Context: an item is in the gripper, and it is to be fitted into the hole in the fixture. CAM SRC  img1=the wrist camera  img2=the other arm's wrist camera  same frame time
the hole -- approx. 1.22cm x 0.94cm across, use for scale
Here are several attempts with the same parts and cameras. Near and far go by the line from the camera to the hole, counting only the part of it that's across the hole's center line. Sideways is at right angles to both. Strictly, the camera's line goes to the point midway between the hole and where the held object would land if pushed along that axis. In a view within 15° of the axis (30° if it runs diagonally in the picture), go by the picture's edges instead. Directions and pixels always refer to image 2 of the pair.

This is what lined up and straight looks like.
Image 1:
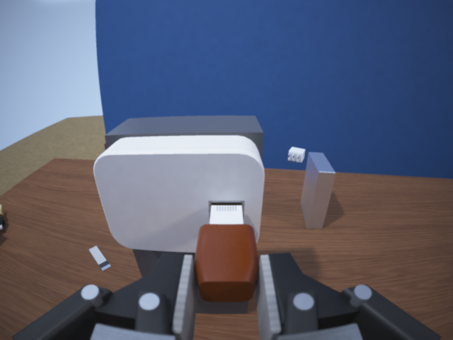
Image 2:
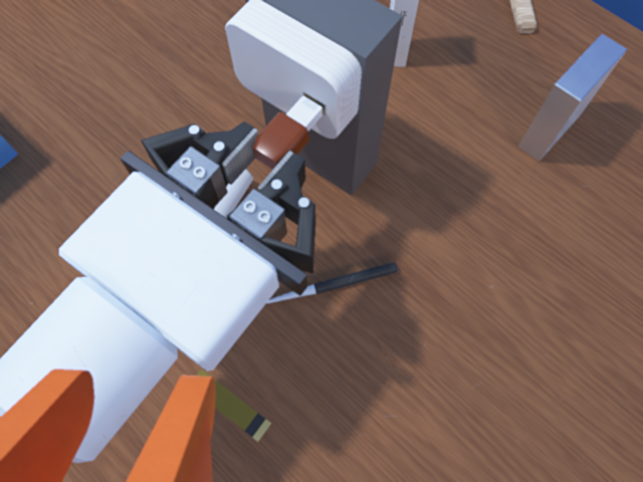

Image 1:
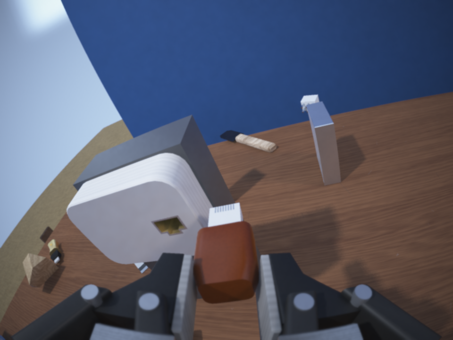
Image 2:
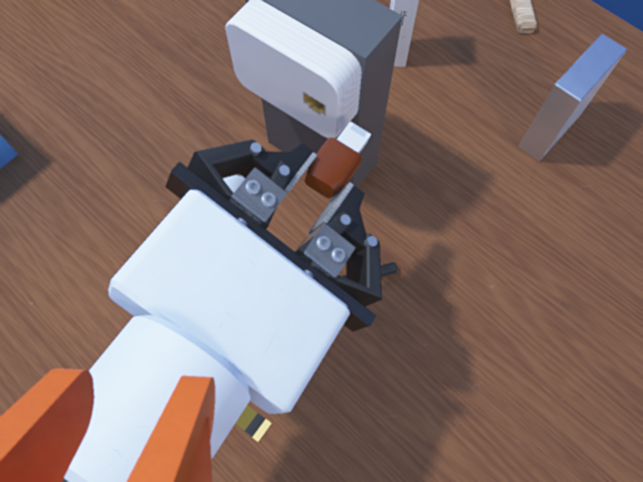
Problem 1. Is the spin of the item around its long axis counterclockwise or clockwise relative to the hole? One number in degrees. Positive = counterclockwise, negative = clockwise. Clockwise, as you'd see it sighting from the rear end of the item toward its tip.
-7.7
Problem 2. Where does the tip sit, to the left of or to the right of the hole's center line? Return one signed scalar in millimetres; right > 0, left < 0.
25.1

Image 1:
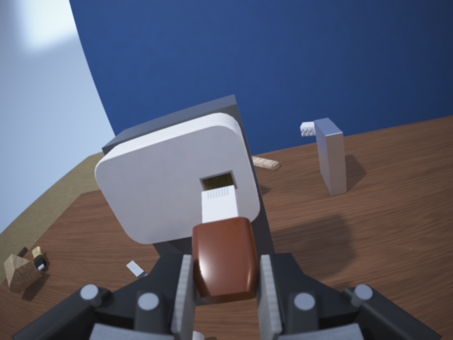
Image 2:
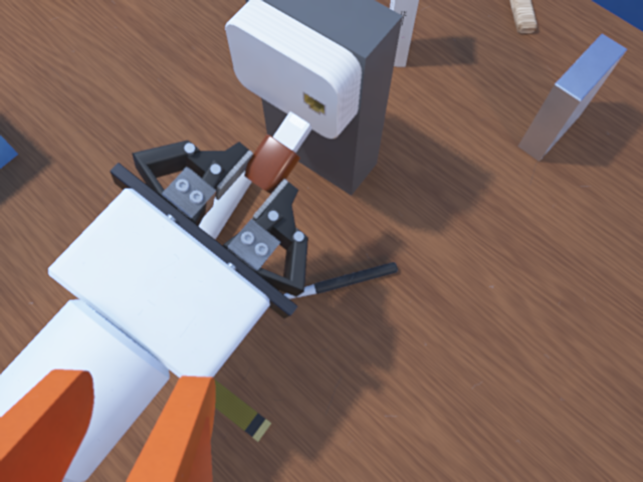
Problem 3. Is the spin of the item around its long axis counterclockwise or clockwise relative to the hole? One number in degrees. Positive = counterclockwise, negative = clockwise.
-2.5
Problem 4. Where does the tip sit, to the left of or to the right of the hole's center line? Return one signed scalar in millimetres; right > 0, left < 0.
0.5

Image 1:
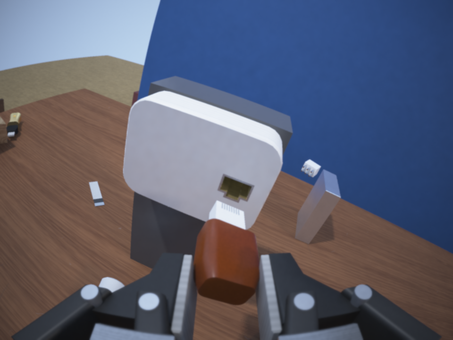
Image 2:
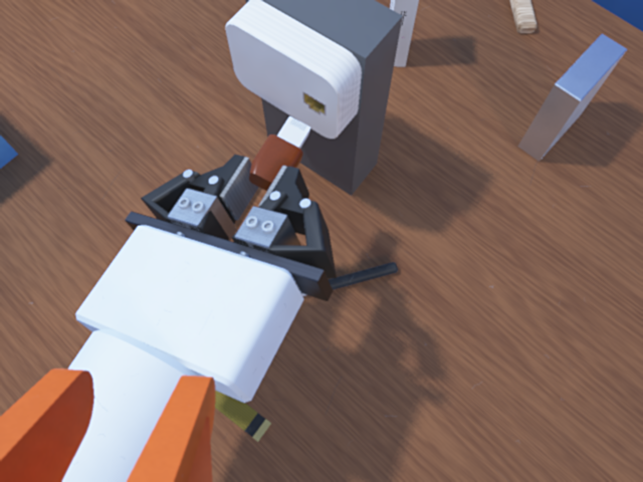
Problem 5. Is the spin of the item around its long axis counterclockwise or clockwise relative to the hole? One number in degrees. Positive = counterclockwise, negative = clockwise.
-9.2
